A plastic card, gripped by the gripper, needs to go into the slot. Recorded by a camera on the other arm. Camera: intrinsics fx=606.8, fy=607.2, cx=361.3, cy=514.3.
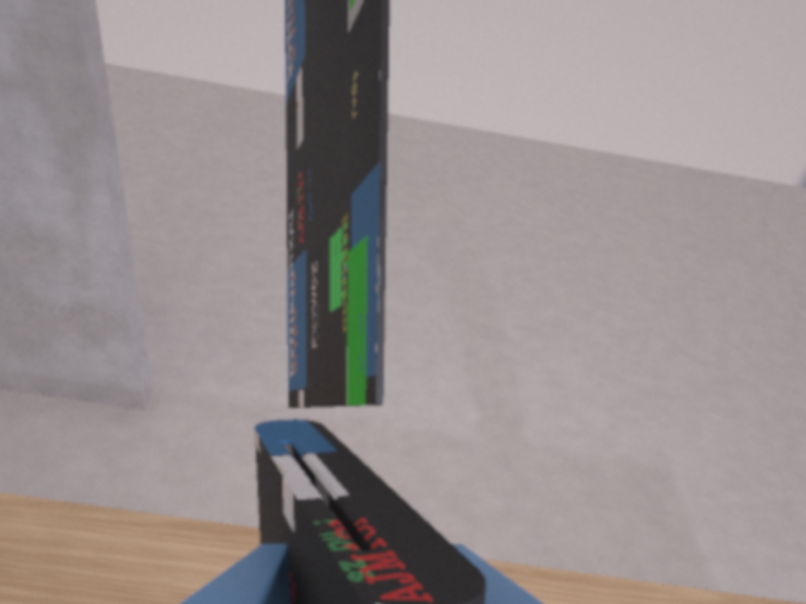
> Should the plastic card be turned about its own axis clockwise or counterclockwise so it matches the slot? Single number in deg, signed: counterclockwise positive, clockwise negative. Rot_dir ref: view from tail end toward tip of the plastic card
0

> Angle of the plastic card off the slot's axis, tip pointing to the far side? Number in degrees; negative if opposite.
-12

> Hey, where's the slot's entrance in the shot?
(318, 482)

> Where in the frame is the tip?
(323, 407)

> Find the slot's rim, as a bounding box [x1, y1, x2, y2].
[283, 441, 374, 547]

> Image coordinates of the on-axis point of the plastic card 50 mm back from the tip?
(323, 54)

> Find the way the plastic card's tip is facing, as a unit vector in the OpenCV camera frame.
[-0.01, 0.99, 0.16]

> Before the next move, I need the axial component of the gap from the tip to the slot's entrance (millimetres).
13.2 mm

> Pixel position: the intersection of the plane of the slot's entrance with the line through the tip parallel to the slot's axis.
(323, 486)

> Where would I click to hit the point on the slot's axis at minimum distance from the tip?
(317, 404)
